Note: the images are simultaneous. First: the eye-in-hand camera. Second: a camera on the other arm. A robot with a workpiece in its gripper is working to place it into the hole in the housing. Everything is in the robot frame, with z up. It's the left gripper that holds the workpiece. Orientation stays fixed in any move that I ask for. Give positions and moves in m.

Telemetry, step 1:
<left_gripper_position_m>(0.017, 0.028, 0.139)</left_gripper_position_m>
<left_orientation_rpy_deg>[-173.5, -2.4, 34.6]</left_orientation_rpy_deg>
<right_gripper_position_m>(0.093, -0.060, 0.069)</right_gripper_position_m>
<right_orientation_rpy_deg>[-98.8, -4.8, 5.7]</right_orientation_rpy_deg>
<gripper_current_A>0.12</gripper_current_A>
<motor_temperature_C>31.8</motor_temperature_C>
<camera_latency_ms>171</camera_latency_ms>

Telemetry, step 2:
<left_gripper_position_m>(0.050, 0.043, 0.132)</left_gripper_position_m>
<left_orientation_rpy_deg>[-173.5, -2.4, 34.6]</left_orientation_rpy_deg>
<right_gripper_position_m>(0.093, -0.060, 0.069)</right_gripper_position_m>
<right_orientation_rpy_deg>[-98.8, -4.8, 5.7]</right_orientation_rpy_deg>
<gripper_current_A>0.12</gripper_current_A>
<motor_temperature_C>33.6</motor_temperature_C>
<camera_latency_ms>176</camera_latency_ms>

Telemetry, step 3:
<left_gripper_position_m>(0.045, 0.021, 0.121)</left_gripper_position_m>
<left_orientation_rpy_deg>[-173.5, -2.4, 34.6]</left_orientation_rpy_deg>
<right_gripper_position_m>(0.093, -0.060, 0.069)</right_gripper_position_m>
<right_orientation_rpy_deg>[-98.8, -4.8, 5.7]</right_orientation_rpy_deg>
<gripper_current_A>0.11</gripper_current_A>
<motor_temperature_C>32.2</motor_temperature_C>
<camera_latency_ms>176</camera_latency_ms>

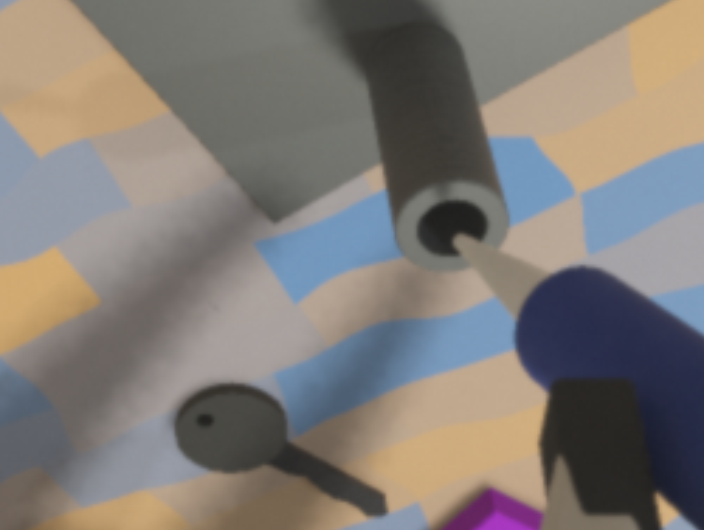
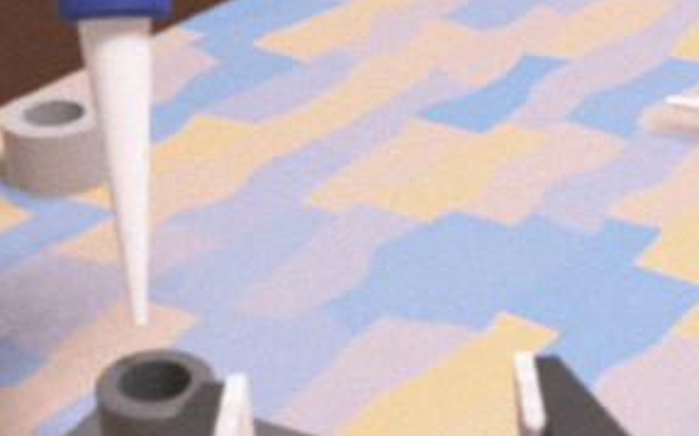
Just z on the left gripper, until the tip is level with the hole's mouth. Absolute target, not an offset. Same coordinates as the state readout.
(0.045, 0.021, 0.113)
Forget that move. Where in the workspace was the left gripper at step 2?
(0.050, 0.043, 0.132)
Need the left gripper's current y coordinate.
0.021 m
